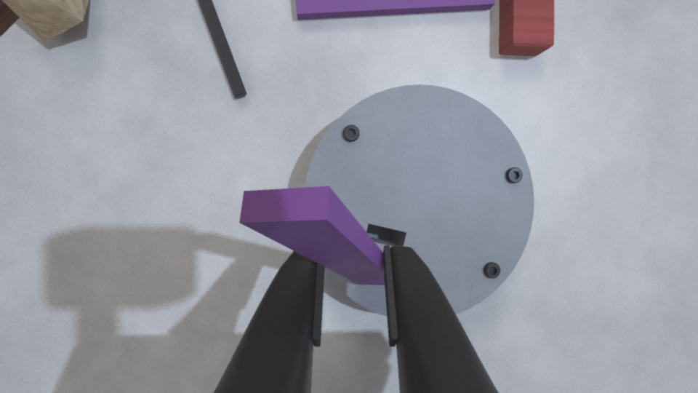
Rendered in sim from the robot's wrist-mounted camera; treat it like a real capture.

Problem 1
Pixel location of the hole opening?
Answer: (385, 236)
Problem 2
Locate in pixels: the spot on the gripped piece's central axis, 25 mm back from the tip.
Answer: (365, 267)
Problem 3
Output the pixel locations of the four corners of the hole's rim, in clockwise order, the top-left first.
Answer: (368, 223), (406, 232), (402, 248), (364, 239)
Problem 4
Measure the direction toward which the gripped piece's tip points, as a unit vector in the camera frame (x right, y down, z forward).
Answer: [0.24, 0.34, 0.91]
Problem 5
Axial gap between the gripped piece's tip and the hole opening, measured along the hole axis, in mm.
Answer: Unclear from nearly end-on: roughly 0 to 9 mm. A look from the side would settle it.
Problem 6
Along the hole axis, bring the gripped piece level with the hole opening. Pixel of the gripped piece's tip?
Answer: (376, 275)
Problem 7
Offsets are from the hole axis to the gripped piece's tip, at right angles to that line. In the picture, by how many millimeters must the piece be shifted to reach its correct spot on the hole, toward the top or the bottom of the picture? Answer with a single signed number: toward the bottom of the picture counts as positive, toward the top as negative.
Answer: -15.3 mm
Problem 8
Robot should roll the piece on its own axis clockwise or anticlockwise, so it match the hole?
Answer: clockwise
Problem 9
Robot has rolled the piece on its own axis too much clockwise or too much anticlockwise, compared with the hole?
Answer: anticlockwise
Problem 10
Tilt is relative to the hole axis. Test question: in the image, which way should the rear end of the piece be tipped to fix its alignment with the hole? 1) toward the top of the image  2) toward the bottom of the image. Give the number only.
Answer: 2
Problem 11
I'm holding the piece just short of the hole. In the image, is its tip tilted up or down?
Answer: Down
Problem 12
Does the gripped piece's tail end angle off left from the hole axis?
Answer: yes
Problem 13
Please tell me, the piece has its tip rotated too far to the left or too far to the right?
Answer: Too far to the right.
